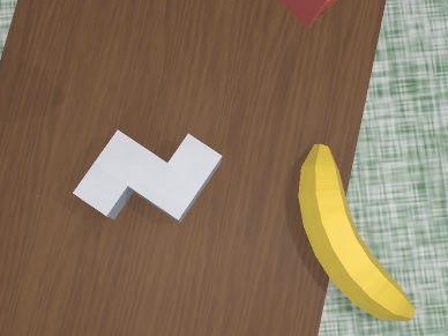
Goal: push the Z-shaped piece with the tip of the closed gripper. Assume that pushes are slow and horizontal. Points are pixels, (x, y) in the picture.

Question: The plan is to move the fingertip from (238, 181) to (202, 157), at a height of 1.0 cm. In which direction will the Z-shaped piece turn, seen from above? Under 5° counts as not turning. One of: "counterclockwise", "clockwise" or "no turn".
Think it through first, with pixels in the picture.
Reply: In the picture, it goes mostly left.
The center of mass is at (149, 178).
The push's line passes above the center of mass.
Pushing left, above the center of mass, turns it counterclockwise.
Answer: counterclockwise
